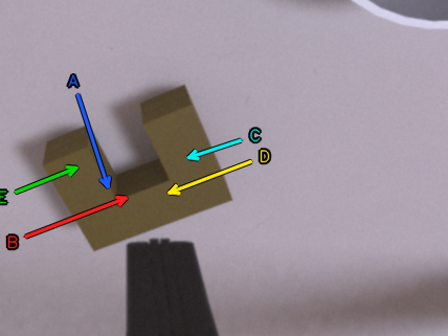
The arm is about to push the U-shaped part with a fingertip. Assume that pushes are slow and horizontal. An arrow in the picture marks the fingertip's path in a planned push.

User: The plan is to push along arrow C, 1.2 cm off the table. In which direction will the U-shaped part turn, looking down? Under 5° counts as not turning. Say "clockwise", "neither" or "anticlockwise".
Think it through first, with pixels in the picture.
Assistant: The push goes from [240, 140] to [188, 157].
In the picture, it goes mostly left.
The center of mass is at [140, 175].
The push's line passes through the center of mass.
Pushing left, through the center of mass, slides it with almost no turn.
Answer: neither
